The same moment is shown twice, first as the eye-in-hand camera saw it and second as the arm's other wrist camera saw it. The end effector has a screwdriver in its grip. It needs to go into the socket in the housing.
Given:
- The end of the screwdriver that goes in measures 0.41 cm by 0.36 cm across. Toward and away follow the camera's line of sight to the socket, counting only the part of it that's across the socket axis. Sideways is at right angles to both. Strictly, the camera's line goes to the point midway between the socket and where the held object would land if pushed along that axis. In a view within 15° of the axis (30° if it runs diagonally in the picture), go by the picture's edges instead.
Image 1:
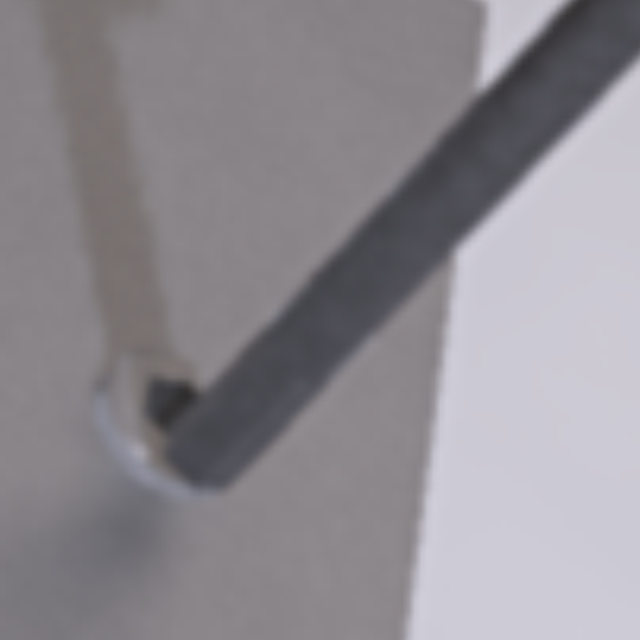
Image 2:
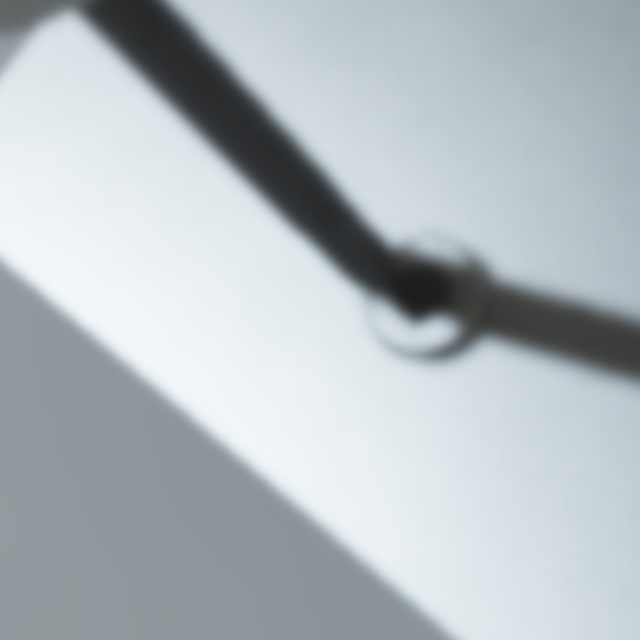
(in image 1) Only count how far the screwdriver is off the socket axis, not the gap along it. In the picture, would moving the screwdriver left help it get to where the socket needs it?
Yes

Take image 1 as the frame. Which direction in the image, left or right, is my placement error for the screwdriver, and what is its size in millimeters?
Right, 2.1 mm

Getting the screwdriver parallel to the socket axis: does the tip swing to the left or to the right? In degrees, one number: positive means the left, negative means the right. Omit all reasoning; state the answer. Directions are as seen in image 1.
+1

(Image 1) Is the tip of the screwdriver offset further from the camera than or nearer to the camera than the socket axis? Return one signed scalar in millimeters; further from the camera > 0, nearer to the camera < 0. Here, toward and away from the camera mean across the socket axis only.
-3.1

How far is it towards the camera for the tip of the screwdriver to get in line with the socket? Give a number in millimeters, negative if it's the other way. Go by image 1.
-3.1
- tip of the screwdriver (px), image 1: (195, 462)
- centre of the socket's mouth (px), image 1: (182, 413)
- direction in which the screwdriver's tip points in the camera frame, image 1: [-0.64, 0.52, 0.57]
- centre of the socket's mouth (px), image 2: (421, 292)
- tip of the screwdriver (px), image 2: (367, 263)
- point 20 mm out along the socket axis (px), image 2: (311, 179)
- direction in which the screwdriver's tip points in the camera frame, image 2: [0.50, 0.19, 0.85]
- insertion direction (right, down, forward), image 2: [0.52, 0.19, 0.83]
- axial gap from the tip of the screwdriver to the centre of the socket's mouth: 1.1 mm
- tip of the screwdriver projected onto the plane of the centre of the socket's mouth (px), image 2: (372, 268)
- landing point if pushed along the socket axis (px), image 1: (184, 474)

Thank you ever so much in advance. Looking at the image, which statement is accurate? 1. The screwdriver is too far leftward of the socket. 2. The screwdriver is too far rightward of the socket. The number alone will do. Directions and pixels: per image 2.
1
